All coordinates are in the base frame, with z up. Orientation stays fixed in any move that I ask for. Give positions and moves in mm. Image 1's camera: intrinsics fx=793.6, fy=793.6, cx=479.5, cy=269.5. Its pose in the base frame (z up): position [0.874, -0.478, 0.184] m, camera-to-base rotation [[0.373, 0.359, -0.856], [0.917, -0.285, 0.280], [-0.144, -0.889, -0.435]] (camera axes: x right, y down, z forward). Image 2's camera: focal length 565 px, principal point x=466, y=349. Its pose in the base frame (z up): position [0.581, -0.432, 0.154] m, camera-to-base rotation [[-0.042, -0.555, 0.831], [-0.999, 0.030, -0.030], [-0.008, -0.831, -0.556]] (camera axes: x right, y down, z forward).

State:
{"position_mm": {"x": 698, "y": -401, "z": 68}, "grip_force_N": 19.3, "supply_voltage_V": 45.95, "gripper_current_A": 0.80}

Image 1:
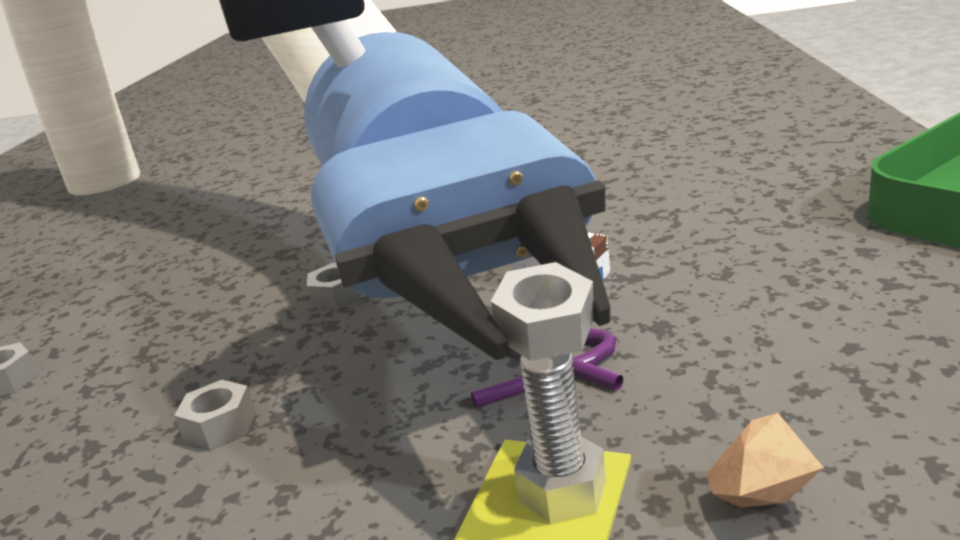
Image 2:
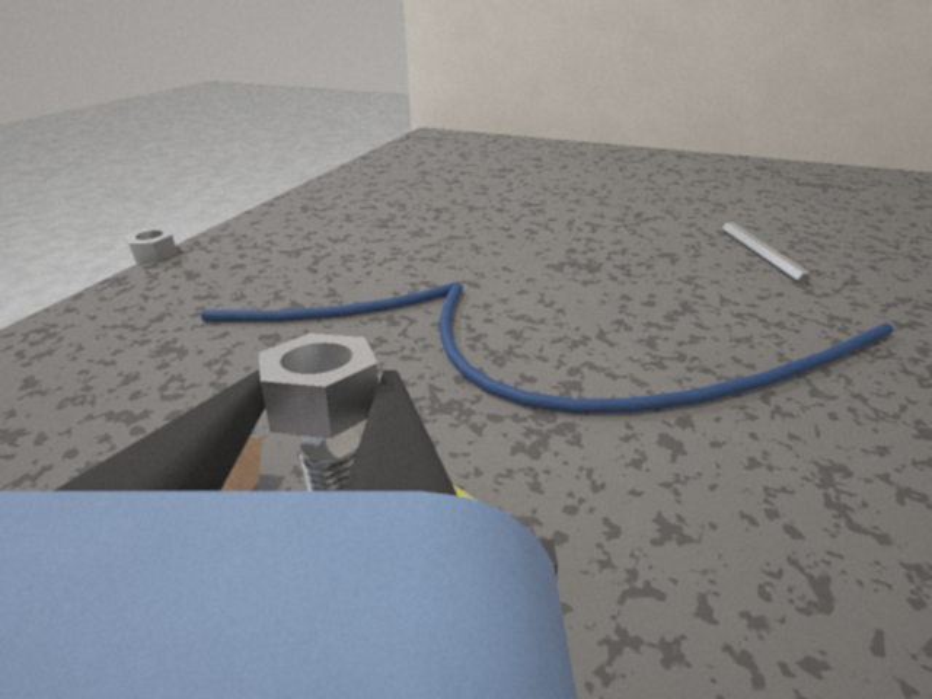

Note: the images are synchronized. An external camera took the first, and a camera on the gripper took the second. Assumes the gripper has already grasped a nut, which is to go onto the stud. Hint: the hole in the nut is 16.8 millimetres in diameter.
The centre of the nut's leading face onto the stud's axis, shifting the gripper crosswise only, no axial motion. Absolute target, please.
{"x": 697, "y": -401, "z": 68}
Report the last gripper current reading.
0.80 A
